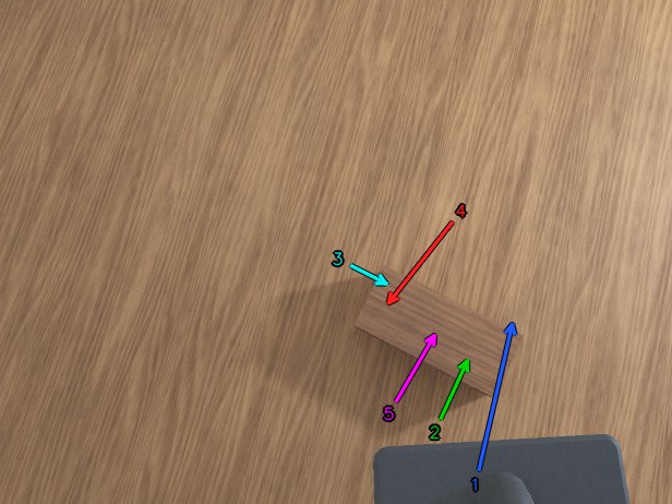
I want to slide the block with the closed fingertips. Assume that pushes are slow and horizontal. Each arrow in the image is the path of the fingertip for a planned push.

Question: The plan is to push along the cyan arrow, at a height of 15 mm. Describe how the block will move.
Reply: It slides along with almost no turn.
